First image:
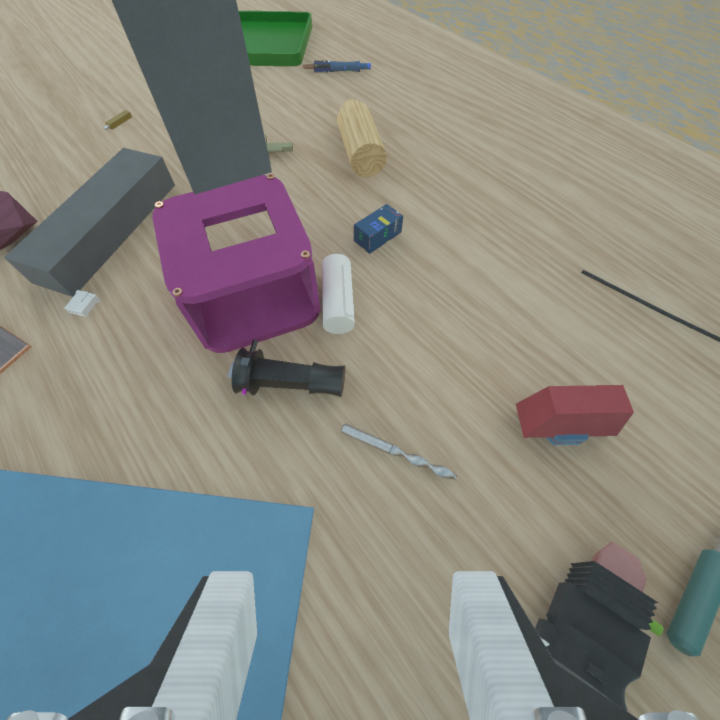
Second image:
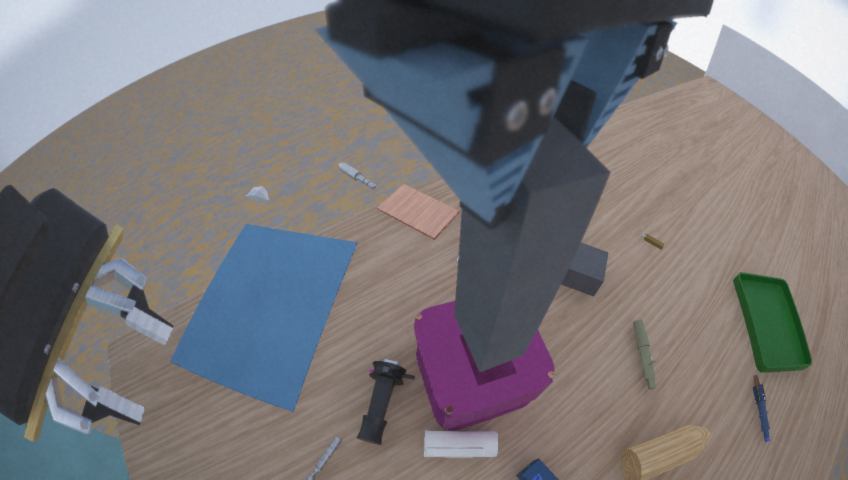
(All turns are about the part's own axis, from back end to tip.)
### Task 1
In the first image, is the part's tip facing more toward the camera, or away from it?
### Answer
Away
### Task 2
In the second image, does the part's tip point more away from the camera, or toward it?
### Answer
Away
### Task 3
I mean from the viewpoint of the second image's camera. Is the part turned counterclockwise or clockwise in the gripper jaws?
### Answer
Clockwise
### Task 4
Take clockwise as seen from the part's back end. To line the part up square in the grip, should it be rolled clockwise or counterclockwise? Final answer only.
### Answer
Counterclockwise
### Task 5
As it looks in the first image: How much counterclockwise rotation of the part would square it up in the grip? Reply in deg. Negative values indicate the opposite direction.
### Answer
22
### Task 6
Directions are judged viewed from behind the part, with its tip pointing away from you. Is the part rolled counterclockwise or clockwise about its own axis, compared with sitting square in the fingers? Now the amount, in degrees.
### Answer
22 deg clockwise
